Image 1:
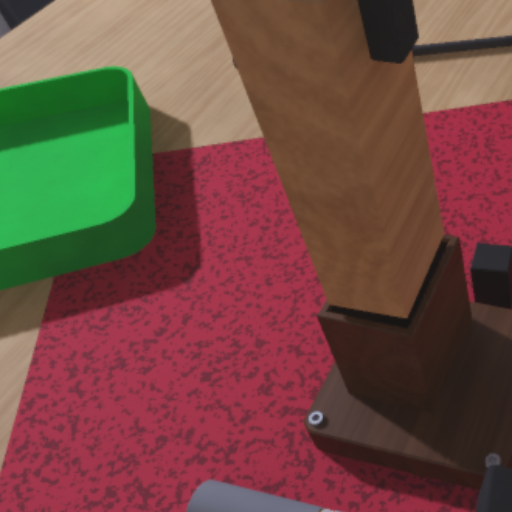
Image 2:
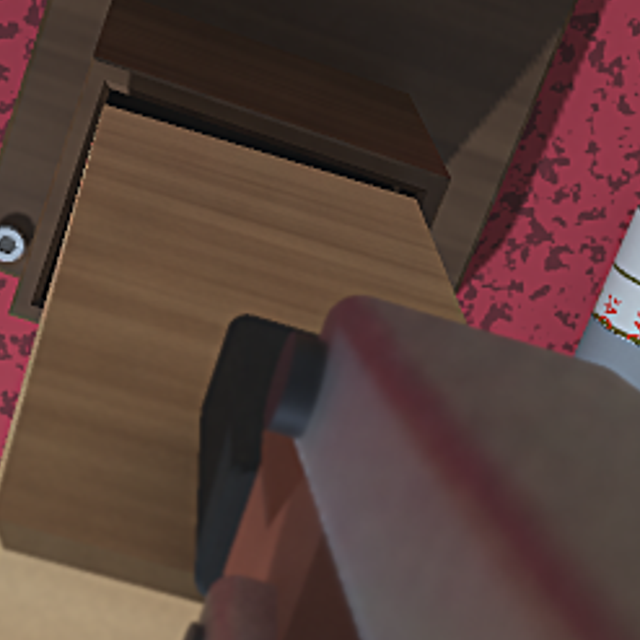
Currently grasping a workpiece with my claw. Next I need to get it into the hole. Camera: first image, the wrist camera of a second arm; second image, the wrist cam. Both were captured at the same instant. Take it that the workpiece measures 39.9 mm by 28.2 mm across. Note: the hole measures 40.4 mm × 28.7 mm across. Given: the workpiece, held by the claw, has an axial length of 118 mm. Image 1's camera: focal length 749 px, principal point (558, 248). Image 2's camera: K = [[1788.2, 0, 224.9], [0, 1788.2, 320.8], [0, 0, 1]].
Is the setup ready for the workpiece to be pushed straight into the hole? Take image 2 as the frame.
Yes. It's lined up and straight, so guide it straight in.
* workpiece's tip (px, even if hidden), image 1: (389, 269)
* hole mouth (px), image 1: (391, 274)
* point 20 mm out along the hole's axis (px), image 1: (380, 236)
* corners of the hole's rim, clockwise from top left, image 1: (376, 227), (447, 240), (407, 326), (329, 310)
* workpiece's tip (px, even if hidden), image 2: (226, 255)
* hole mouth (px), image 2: (227, 248)
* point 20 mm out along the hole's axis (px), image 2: (228, 298)
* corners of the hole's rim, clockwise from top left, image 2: (110, 90), (417, 195), (337, 397), (40, 300)
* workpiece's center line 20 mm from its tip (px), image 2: (228, 306)
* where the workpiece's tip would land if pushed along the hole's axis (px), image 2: (226, 249)
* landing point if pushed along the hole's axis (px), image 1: (390, 274)
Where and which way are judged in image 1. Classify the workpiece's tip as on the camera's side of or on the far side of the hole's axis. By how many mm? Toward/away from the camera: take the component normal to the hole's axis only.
far side, 0.1 mm
